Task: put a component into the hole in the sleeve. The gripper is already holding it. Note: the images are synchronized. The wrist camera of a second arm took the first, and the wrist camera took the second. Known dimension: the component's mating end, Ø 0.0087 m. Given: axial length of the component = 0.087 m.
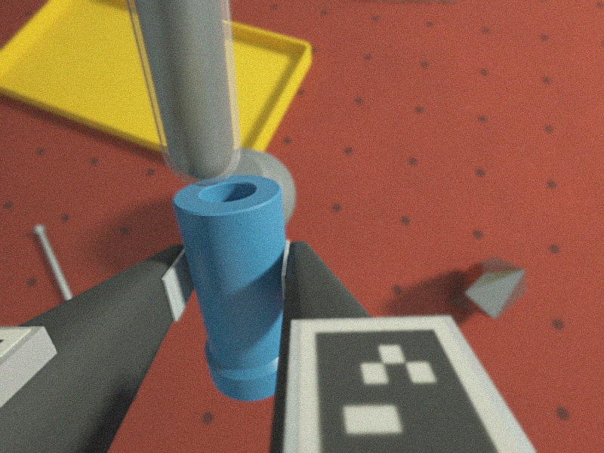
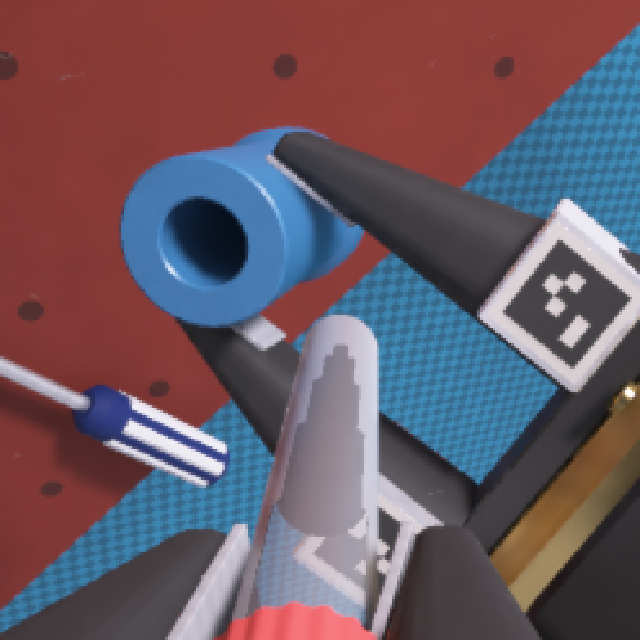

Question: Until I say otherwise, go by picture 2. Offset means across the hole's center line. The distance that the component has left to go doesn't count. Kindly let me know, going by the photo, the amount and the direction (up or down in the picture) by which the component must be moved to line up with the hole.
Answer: Up, 10 mm
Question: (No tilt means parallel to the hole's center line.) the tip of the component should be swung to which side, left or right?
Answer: right
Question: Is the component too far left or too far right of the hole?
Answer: right
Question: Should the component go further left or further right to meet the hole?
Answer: left
